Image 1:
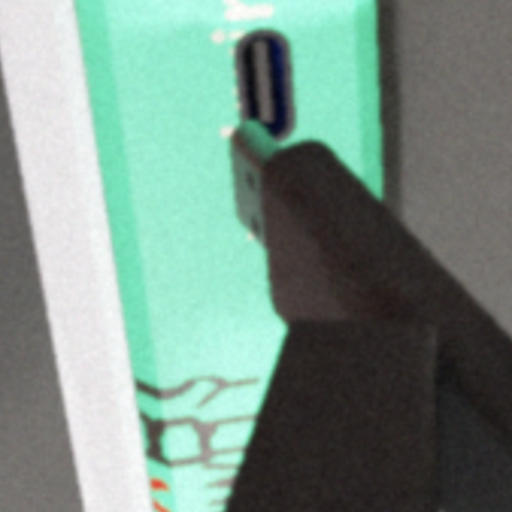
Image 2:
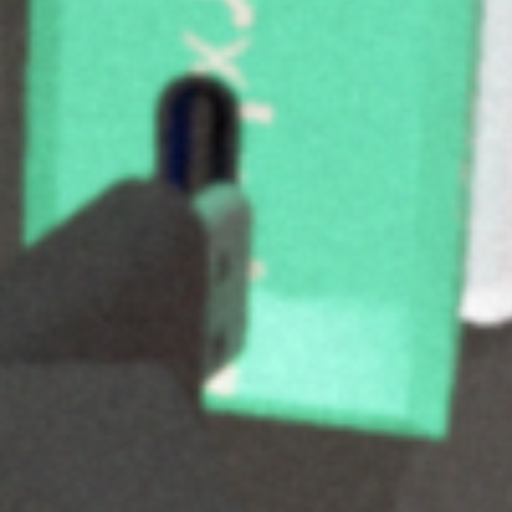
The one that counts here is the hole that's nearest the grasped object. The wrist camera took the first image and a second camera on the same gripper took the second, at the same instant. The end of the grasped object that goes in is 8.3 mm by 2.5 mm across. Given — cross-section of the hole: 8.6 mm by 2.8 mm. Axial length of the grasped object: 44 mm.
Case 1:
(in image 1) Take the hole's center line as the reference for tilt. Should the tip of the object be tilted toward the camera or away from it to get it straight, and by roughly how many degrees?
Away from the camera, 3°

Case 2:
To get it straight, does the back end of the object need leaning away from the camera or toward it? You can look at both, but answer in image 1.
Toward the camera

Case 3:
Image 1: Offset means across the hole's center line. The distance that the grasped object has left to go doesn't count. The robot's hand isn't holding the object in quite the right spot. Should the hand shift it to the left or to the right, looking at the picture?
It should shift it to the right.

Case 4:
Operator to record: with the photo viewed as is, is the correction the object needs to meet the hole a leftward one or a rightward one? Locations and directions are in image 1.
Rightward

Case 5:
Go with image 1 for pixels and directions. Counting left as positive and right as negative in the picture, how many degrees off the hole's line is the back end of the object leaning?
-18°

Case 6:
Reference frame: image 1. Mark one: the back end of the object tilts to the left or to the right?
right
